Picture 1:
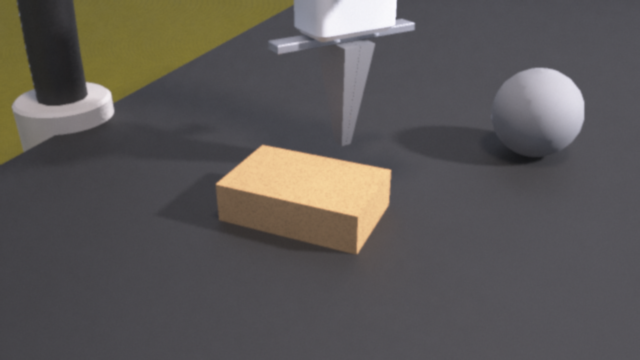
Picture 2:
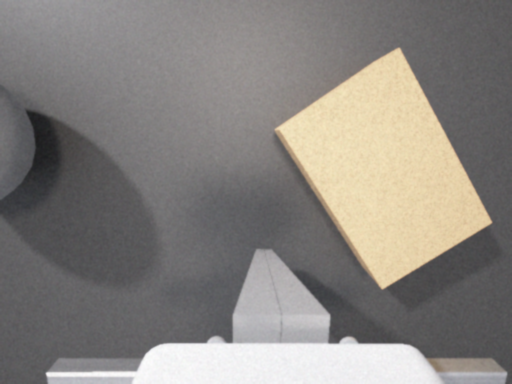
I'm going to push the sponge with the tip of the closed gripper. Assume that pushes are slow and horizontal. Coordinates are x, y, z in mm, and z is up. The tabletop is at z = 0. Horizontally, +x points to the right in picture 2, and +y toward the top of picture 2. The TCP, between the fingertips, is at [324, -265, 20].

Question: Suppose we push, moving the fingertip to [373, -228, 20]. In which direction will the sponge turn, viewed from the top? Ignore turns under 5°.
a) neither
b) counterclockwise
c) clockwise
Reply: a

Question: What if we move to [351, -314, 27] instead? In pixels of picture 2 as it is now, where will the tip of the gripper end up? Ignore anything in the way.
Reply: [310, 343]

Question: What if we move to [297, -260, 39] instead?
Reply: [210, 264]
